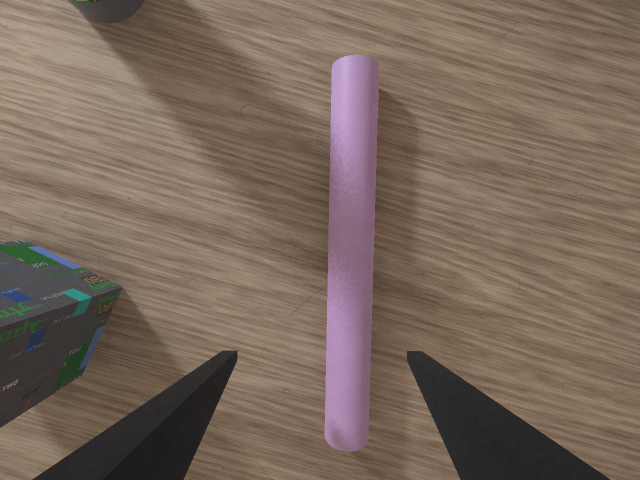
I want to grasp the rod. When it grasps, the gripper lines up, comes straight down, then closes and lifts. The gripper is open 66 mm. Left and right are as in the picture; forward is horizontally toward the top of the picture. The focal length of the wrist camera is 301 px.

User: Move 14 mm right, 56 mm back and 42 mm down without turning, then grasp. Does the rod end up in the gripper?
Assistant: Yes
